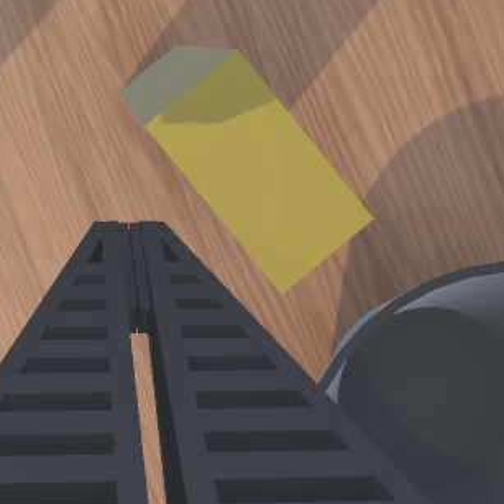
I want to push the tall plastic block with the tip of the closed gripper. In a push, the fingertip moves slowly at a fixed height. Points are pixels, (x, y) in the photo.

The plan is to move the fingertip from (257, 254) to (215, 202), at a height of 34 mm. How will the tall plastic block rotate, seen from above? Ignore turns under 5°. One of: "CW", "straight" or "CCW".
CW
